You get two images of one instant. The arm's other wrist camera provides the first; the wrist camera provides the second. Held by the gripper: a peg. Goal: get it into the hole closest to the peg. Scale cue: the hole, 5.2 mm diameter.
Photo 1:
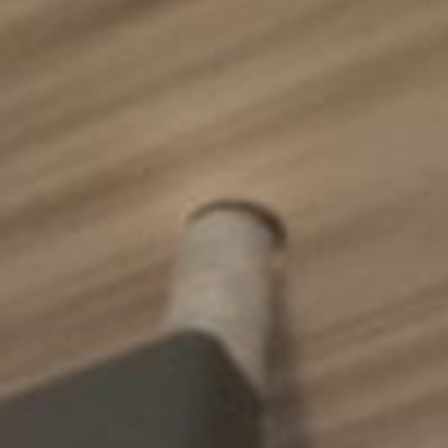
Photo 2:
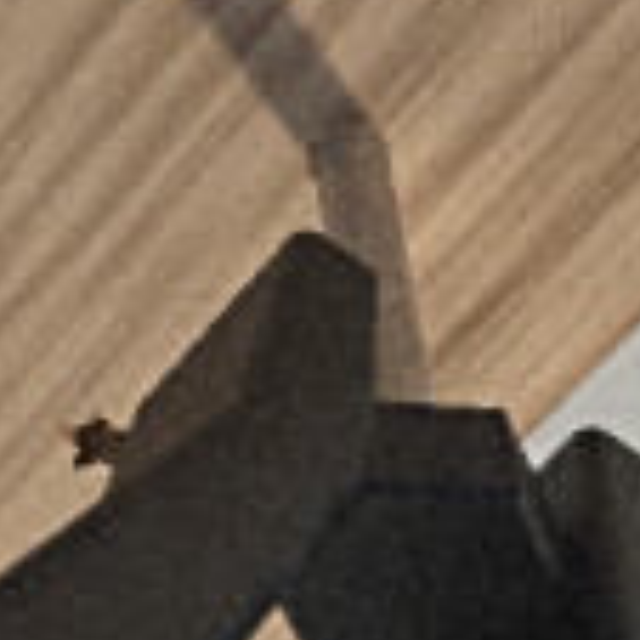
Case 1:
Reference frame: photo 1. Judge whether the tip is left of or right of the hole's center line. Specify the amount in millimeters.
Left, 0.4 mm
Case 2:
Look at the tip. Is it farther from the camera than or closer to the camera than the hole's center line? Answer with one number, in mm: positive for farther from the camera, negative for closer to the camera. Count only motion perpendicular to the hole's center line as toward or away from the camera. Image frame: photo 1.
0.4
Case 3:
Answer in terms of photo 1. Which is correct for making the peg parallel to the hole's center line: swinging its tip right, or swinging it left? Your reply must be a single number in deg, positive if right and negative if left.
-2
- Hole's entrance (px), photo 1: (235, 241)
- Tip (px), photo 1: (227, 251)
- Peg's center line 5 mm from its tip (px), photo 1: (218, 310)
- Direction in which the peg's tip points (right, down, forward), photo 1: [0.06, -0.55, 0.83]
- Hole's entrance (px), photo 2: (347, 161)
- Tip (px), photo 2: (350, 156)
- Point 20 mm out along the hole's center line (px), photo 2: (354, 335)
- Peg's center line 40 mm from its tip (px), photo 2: (419, 586)
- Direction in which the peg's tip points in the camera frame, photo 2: [-0.11, -0.47, 0.87]
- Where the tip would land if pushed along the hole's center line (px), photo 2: (350, 154)
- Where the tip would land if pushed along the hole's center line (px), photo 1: (227, 247)
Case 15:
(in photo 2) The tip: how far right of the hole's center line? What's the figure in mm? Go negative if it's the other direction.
0.2
